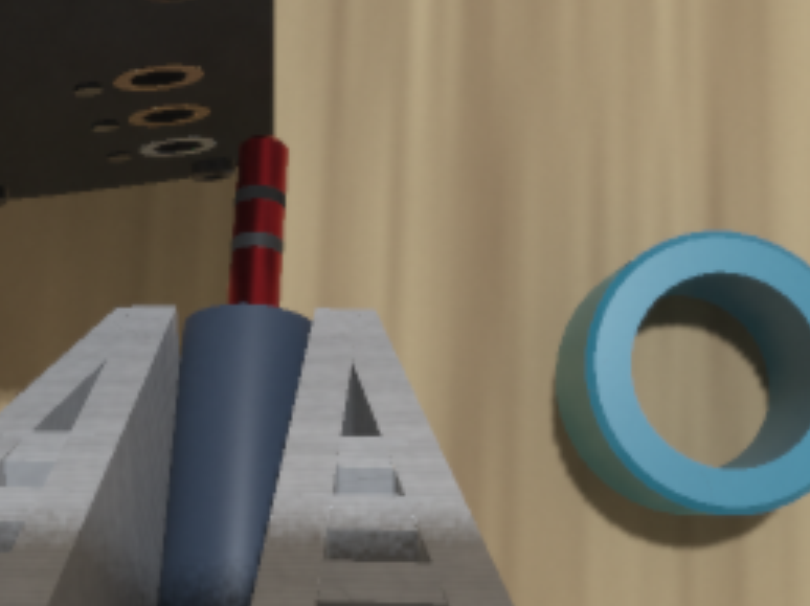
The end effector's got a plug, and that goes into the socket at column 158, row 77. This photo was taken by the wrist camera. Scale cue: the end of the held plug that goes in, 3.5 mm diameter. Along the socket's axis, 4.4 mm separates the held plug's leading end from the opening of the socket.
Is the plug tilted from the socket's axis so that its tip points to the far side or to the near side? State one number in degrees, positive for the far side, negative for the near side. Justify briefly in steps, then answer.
If it were straight, the plug would be seen about 78° from end-on
It's seen about 62° from end-on
Its tail end leans 78 - 62 = 16° to the near side, so its tip points to the far side
Answer: 16
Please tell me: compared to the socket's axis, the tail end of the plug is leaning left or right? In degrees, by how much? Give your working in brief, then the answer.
Tip at (264, 142)
30 mm back along its center line: (234, 579)
If it were straight, that would be at (319, 589)
The difference has a component of 83.9 px left
At about 15.96 px/mm, that's 83.9 / 15.96 = 5.3 mm
Its tail end leans asin(5.3 / 30) = 10° that way, so its tip points right
Answer: left, 10°
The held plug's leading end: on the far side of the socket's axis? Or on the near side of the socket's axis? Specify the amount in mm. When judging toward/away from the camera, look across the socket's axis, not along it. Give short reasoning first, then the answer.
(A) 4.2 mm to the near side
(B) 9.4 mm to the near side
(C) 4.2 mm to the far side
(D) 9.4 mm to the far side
Tip at (264, 142), socket at (158, 77)
Gap along the axis ≈ 4.4 mm
Pushed straight in, it lands at (256, 81)
Its miss has a component of 15.4 px to the far side
Scale that way ≈ 3.71 px/mm
Offset = 15.4 / 3.71 = 4.2 mm
Answer: C
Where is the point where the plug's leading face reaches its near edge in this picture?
(264, 134)
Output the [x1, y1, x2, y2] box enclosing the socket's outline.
[129, 69, 187, 85]
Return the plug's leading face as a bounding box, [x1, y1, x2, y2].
[246, 134, 281, 151]
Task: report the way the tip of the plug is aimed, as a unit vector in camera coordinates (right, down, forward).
[0.05, -0.86, 0.51]
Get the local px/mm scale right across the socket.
14.8
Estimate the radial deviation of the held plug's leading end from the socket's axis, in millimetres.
7.9 mm
